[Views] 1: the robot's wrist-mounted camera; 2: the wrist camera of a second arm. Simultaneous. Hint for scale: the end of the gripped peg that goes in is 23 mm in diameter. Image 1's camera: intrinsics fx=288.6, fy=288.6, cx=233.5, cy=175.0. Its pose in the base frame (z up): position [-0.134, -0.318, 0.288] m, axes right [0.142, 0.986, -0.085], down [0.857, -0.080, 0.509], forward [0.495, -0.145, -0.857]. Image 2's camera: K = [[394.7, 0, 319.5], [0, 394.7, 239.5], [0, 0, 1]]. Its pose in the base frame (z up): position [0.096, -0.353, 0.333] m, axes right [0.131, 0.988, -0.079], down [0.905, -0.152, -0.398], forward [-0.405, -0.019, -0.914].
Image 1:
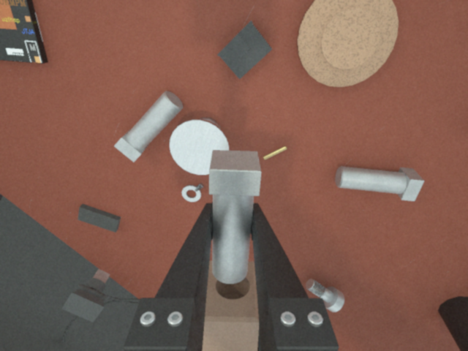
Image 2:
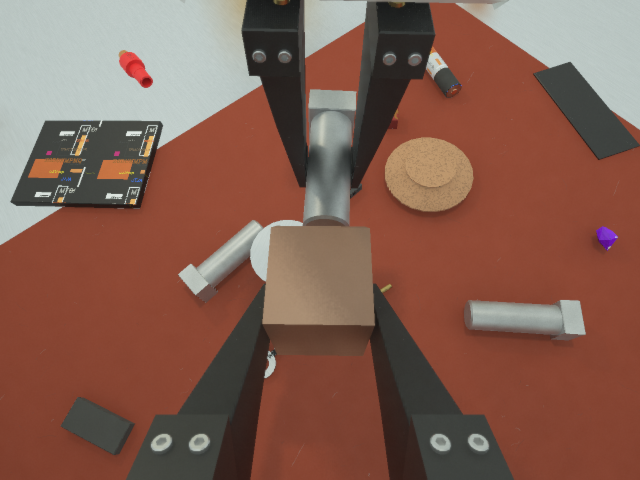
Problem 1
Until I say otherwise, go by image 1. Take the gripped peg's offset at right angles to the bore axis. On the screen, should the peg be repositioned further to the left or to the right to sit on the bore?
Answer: It should be repositioned further to the right.
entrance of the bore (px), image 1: x=232, y=285
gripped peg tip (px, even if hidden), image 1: x=229, y=271
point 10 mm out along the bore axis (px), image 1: x=232, y=274
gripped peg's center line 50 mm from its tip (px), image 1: x=232, y=207
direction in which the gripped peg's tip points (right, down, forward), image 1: [-0.04, 0.88, 0.46]
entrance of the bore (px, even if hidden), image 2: x=329, y=252
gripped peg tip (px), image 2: x=325, y=229
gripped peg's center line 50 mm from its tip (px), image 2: x=330, y=148
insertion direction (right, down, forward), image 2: [-0.02, 0.88, -0.47]
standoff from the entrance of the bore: 12 mm
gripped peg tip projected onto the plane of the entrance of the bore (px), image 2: x=325, y=252
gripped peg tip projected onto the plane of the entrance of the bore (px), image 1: x=229, y=285
